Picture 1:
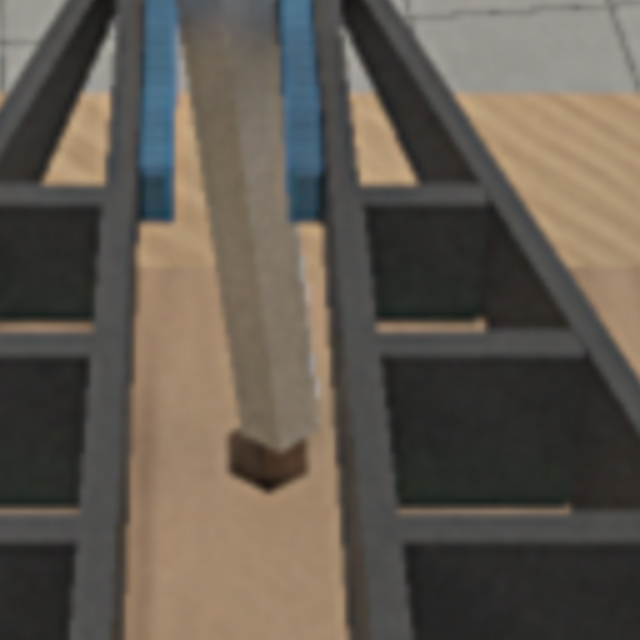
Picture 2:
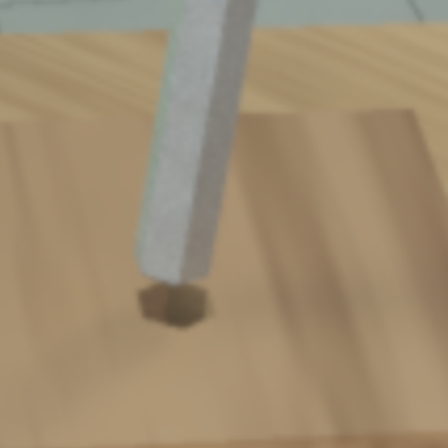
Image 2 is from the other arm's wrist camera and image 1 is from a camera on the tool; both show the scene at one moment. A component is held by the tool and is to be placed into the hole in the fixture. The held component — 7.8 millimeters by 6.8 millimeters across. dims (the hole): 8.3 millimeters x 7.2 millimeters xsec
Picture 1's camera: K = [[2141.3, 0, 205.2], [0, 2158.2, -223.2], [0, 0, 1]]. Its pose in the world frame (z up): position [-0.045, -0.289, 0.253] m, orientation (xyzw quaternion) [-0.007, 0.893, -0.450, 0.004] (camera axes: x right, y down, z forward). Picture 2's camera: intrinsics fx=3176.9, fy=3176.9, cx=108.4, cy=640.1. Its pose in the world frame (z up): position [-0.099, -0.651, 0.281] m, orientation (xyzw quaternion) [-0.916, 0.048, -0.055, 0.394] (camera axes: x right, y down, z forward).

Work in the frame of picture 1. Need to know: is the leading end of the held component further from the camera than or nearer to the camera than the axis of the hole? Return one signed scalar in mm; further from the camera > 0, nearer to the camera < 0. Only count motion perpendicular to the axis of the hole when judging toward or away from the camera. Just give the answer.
0.7
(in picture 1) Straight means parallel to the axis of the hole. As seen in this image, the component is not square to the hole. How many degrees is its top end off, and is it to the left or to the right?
5 degrees, to the left
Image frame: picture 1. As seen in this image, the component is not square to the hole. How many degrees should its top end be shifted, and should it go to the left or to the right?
5 degrees, to the right
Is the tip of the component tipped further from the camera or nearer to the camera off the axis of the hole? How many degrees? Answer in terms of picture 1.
Further, 7°
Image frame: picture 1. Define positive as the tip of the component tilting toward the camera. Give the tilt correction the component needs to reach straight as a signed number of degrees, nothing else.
7
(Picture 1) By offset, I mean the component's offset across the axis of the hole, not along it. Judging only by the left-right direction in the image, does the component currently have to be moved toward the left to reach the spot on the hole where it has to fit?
Yes
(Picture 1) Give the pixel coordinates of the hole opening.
[267, 453]
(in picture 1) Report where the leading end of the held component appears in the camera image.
[279, 413]
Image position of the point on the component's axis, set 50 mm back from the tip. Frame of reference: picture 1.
[232, 44]
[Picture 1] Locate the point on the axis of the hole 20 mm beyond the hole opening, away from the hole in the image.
[271, 303]
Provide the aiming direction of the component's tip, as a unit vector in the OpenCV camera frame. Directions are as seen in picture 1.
[0.09, 0.73, 0.68]
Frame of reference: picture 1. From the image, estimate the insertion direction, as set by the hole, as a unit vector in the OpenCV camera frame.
[0.00, 0.80, 0.59]
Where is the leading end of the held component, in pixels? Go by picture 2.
[170, 268]
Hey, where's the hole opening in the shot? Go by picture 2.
[175, 303]
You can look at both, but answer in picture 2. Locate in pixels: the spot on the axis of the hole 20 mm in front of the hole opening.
[192, 133]
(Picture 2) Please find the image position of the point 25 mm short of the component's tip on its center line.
[210, 32]
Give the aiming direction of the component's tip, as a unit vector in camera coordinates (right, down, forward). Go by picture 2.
[-0.14, 0.80, 0.58]
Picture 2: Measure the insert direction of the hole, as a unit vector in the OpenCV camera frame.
[-0.06, 0.73, 0.68]
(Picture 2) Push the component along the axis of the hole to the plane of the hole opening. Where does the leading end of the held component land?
[166, 307]
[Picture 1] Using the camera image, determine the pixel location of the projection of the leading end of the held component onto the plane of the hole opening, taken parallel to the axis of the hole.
[278, 447]
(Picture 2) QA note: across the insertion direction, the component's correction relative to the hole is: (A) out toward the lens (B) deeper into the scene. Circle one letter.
B
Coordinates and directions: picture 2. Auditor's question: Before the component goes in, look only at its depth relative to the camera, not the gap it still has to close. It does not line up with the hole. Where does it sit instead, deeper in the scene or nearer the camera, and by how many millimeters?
Nearer the camera, 0.8 mm
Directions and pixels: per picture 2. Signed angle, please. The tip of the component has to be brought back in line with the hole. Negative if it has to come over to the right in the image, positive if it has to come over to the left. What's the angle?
-4°
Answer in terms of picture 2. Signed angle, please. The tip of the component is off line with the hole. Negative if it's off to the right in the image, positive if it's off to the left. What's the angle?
4°
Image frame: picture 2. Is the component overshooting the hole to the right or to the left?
left
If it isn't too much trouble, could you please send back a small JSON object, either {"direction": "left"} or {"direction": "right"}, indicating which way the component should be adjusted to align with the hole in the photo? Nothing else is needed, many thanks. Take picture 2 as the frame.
{"direction": "right"}
